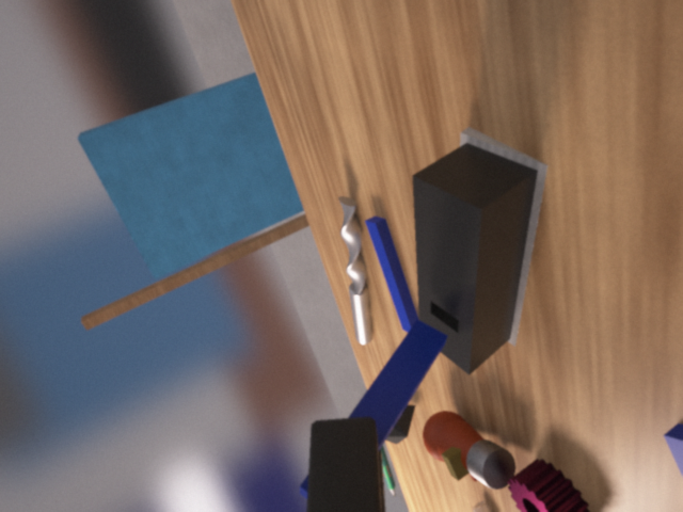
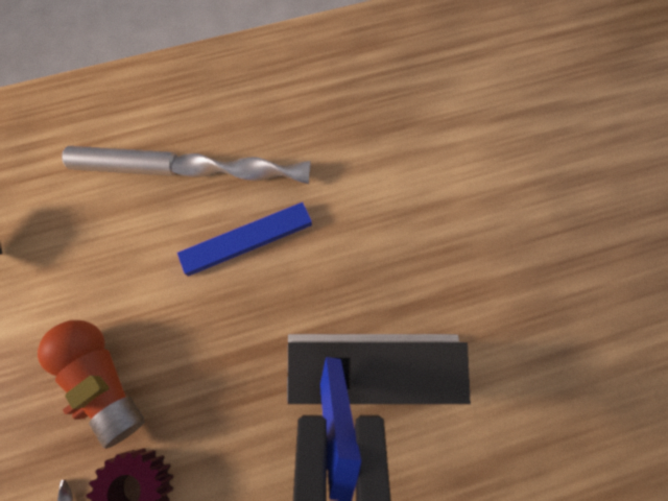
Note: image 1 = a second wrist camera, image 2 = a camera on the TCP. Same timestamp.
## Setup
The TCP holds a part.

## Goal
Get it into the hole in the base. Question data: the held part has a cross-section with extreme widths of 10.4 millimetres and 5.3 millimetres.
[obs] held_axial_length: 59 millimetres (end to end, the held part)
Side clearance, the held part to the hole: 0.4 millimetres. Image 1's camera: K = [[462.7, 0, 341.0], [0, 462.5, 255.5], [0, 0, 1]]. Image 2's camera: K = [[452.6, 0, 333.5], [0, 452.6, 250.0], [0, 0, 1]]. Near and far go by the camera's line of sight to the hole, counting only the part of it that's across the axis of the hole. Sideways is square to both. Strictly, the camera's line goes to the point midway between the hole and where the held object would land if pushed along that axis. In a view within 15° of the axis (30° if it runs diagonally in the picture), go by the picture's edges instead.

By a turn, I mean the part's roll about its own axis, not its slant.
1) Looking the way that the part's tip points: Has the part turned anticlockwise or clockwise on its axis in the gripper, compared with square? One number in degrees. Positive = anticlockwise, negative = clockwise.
-11.4

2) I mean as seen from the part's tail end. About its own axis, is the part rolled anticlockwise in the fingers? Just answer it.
No

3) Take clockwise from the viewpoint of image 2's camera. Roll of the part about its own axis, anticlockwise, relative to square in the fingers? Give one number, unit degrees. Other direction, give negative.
-11.4

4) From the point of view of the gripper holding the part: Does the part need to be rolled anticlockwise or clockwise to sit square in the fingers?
Anticlockwise

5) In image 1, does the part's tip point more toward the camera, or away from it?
Away
